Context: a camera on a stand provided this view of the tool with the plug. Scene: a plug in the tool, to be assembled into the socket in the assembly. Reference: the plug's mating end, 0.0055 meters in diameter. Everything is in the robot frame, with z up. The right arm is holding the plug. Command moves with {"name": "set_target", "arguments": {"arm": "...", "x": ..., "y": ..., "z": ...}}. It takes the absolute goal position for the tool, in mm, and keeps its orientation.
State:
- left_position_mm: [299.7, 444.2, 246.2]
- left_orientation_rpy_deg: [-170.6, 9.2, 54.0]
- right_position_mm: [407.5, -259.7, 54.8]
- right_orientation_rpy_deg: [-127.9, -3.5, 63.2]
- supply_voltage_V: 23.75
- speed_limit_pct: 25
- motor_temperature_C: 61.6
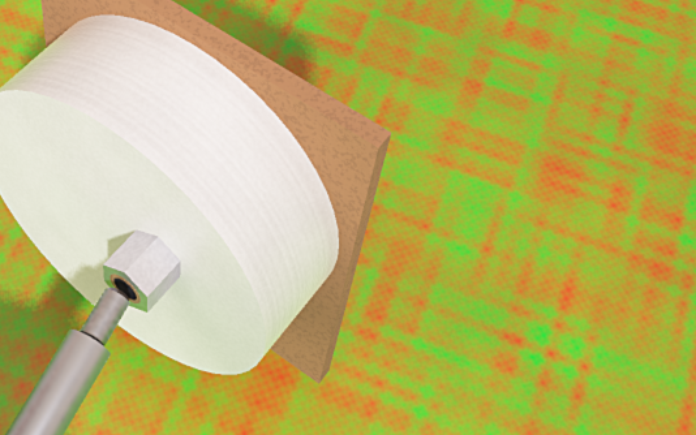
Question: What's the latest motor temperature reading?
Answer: 61.6 C

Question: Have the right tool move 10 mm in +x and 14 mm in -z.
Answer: {"name": "set_target", "arguments": {"arm": "right", "x": 417.5, "y": -259.7, "z": 40.8}}
